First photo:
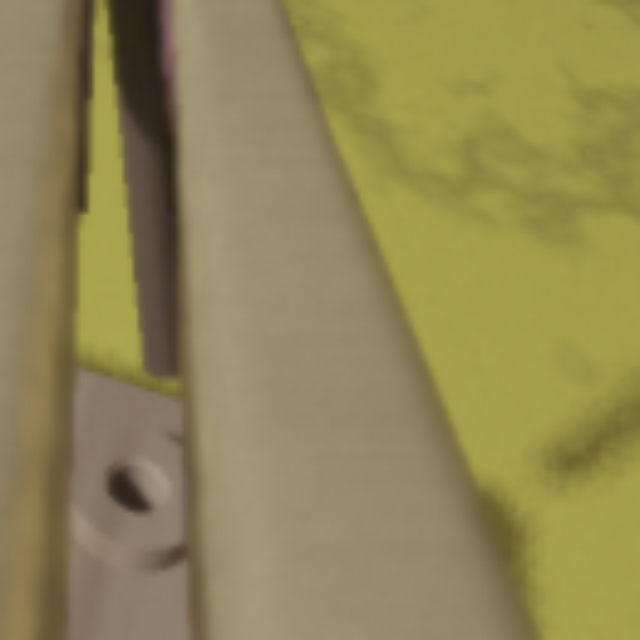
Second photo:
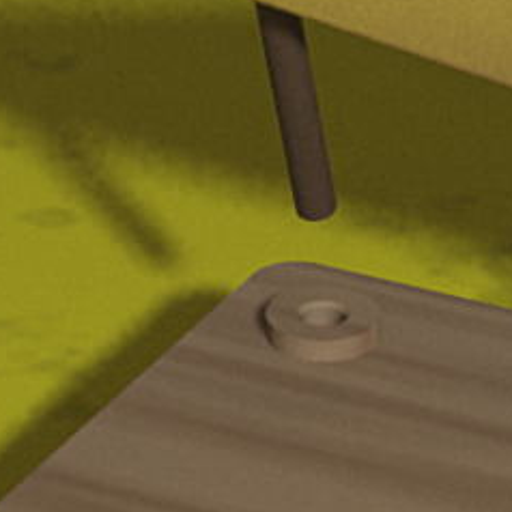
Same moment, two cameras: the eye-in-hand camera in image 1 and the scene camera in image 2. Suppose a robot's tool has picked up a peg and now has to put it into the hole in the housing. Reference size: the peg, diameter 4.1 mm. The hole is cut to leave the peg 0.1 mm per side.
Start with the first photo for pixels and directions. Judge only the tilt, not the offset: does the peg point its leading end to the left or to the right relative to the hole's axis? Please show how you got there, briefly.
Leading end at (168, 361)
20 mm back along its center line: (147, 132)
If it were straight, that would be at (231, 147)
The difference has a component of 85.1 px to the left
At about 13.96 px/mm, that's 85.1 / 13.96 = 6.1 mm
Its tail end leans asin(6.1 / 20) = 18° that way, so its leading end points to the right
Answer: right
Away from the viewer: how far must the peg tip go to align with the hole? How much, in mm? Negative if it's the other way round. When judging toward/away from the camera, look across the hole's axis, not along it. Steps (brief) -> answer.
The first photo: leading end at (168, 361), hole at (137, 484)
The second photo: leading end at (316, 207), hole at (323, 313)
Let g be the gap along the axis, d the offset away from the first photo's camera, and s the offset to the right in the first photo
s ≈ -0.4 mm
In the first photo it looks 8.7 mm out along the axis: 0.69 g + 0.72 d = 8.7
In the second photo it looks -0.7 mm across the axis (right is positive): -0.87 d + 0.49 s = -0.7
Solving: g = 12.0 mm, d = 0.6 mm
Answer: -0.6
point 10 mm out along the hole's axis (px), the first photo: (166, 387)
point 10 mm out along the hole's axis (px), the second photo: (323, 224)
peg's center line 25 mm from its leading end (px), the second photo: (278, 13)
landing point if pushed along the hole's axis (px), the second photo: (315, 313)
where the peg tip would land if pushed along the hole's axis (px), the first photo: (134, 476)
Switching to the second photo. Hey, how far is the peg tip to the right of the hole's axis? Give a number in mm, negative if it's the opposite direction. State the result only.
-0.7
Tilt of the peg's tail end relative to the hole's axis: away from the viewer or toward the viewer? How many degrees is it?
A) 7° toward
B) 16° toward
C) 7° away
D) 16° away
B
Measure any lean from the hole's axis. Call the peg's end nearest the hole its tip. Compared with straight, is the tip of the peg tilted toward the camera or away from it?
The tip is tilted 16° away from the camera.
